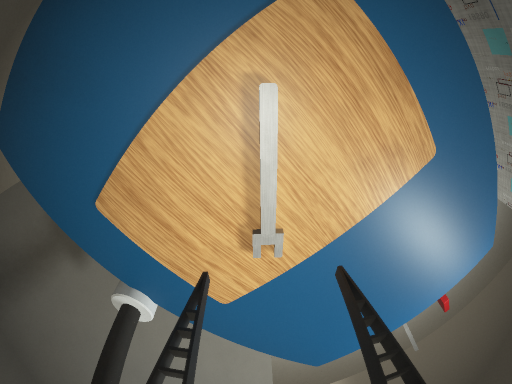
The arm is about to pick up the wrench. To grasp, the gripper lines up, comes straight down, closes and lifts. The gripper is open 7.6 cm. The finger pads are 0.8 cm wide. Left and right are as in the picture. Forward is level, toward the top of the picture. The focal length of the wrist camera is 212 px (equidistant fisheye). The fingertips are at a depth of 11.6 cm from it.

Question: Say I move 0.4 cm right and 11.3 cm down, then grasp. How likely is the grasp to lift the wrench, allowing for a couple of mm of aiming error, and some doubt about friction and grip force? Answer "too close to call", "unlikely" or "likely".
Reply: too close to call

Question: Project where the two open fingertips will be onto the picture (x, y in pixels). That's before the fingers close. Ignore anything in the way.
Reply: [231, 192] and [304, 191]
